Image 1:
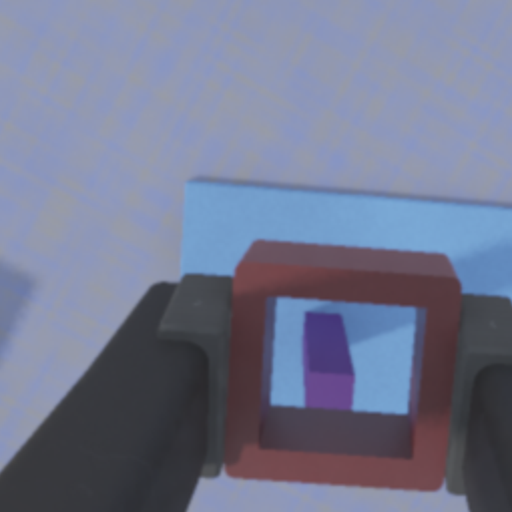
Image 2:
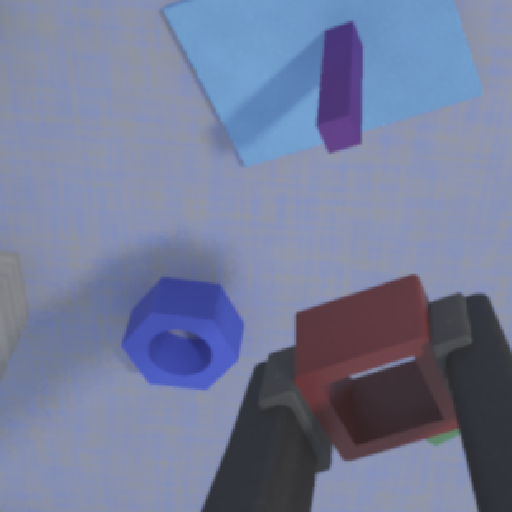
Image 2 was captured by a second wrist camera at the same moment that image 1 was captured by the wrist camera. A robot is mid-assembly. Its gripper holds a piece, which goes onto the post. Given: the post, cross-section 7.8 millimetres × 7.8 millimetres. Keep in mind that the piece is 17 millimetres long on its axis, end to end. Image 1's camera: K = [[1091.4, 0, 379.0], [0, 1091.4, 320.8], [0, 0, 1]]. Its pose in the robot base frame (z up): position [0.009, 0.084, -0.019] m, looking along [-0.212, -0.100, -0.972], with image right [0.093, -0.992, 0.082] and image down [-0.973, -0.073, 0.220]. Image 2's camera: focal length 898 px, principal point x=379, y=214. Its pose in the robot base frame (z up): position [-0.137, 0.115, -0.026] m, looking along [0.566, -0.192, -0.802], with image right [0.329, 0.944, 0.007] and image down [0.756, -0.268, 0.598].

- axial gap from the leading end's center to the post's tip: 43.8 mm
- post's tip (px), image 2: x=338, y=134
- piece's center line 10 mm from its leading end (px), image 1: x=342, y=363
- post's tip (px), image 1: x=330, y=396
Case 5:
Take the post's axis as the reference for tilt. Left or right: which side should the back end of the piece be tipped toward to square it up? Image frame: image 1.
Right
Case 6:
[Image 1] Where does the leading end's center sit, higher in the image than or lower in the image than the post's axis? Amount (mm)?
19.9 mm higher
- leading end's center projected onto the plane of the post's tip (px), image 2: x=376, y=202
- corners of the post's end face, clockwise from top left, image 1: x=308, y=372, x=355, y=375, x=351, y=420, x=305, y=417
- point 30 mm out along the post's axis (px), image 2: x=334, y=217
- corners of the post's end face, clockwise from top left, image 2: x=315, y=125, x=349, y=115, x=361, y=144, x=328, y=154
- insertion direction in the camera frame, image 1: [-0.08, -0.22, 0.97]
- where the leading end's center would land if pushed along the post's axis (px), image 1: x=330, y=278
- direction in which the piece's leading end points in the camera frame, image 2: [-0.07, -0.58, 0.81]
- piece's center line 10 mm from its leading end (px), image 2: x=380, y=374
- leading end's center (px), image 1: x=343, y=342
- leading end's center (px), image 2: x=377, y=336
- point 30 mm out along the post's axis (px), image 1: x=338, y=457
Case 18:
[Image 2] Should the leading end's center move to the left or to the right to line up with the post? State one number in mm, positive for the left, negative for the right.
8.7
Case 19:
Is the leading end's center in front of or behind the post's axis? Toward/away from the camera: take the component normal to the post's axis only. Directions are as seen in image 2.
behind
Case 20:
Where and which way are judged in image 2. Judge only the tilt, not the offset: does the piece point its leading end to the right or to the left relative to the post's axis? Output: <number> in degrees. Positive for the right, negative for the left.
-4
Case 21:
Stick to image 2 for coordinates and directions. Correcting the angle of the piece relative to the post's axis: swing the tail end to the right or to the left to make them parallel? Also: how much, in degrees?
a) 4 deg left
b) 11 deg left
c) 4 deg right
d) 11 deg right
a
